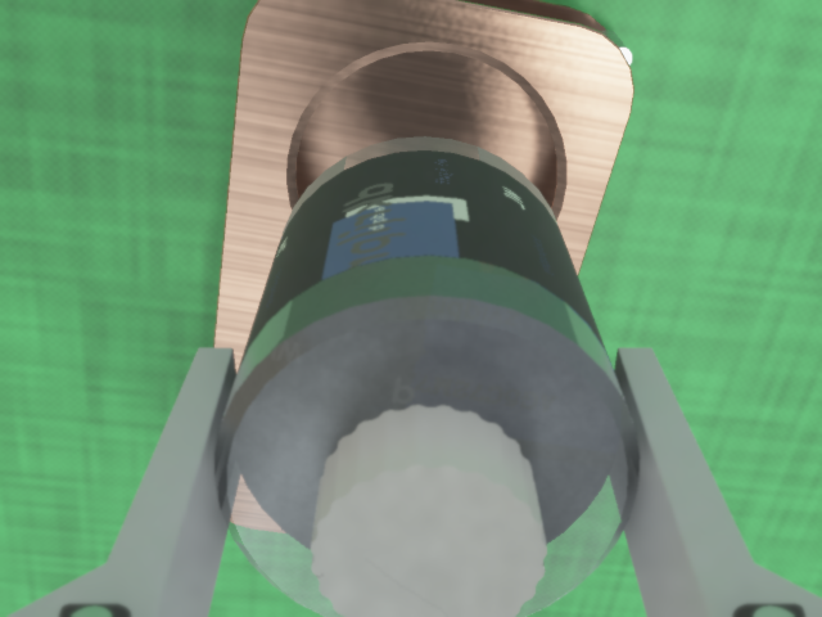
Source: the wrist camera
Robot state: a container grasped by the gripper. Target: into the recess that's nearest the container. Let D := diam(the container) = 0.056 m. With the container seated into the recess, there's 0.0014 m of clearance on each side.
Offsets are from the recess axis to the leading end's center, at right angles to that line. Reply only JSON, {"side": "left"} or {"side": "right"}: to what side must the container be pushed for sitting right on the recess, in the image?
{"side": "right"}
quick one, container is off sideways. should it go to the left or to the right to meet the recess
to the right
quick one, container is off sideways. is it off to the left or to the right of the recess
to the left
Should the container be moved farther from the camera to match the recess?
No
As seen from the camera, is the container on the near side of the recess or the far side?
far
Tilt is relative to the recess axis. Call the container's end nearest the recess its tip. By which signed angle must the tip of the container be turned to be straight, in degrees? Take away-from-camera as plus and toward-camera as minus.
-3°
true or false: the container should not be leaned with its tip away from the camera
true
